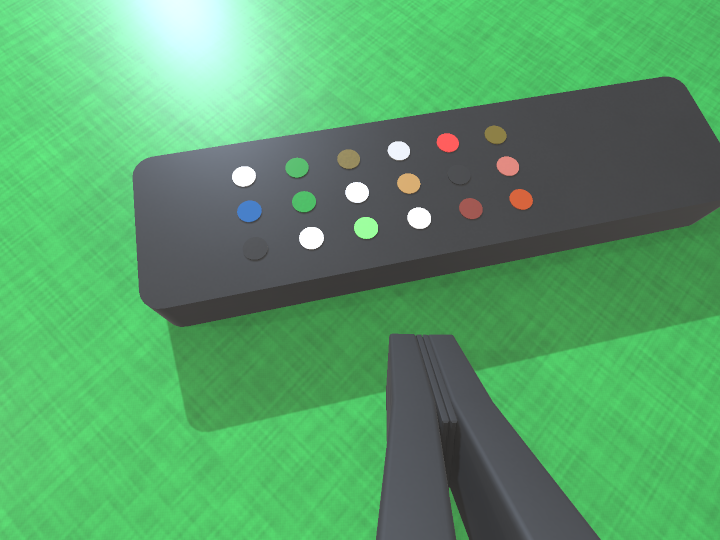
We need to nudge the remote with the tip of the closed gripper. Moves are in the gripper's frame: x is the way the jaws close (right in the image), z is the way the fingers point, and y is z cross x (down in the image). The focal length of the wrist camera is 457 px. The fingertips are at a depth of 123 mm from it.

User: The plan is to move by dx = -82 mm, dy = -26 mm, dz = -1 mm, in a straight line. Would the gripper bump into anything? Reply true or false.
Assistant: false

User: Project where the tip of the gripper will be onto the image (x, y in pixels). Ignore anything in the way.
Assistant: (89, 267)

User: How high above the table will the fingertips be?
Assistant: 33 mm
